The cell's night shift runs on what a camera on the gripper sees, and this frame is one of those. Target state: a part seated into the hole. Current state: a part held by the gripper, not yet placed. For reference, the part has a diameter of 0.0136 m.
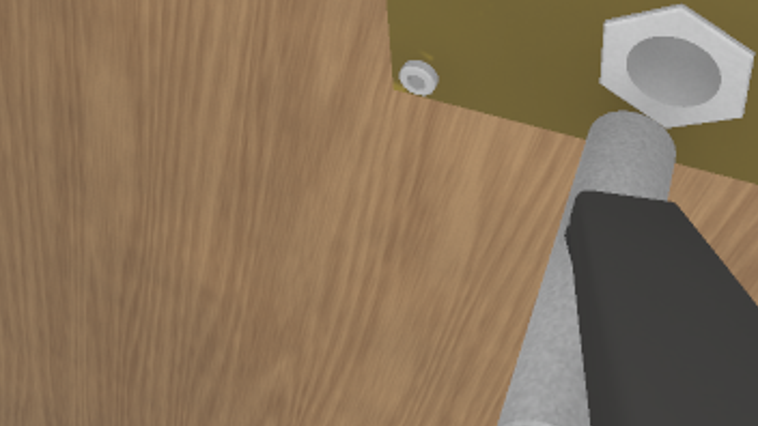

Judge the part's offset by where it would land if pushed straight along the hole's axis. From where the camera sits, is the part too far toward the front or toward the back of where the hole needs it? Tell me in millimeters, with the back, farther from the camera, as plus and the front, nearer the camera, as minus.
+14 mm
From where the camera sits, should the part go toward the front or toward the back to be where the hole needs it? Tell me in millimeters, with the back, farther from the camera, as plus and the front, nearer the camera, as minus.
-14 mm
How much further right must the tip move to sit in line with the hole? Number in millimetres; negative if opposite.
3
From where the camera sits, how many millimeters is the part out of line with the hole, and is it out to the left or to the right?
3 mm, to the left
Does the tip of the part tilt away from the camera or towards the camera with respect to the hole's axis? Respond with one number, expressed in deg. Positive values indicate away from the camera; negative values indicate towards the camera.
6
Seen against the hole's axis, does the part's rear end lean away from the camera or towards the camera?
Towards
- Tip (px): [631, 146]
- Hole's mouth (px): [672, 72]
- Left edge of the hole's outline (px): [626, 58]
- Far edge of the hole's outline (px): [664, 104]
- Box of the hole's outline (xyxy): [626, 36, 721, 106]
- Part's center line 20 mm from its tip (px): [607, 241]
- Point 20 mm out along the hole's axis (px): [649, 172]
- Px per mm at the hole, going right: 7.0
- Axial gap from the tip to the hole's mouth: 4 mm
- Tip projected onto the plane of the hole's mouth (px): [635, 129]
